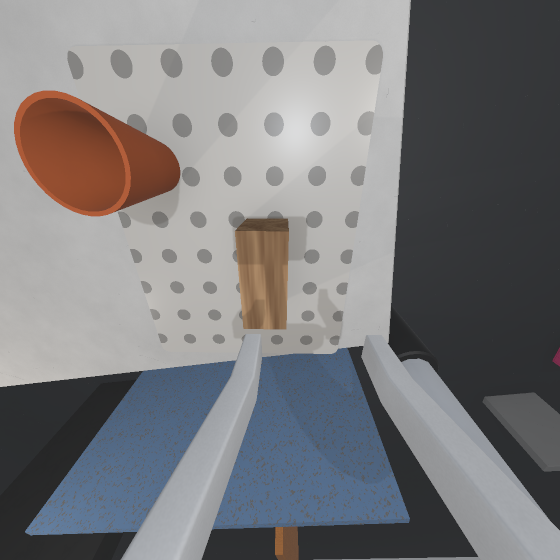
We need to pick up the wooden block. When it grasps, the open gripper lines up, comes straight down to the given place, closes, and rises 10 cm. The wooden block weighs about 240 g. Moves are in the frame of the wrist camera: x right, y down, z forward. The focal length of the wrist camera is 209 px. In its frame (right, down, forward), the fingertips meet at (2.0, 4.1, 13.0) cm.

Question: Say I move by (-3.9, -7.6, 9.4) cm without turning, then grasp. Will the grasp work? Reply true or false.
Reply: true

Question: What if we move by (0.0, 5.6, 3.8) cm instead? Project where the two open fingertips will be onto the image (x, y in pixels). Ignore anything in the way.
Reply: (265, 400) and (344, 401)

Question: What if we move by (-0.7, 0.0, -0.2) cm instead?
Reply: (250, 346) and (353, 347)

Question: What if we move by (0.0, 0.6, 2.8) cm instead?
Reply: (264, 341) and (348, 342)

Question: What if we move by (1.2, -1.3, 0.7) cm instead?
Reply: (281, 322) and (377, 322)

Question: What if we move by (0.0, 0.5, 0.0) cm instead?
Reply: (261, 353) and (363, 355)

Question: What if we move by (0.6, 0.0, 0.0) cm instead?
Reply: (271, 345) and (373, 346)

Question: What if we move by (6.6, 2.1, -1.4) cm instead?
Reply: (377, 390) and (493, 392)
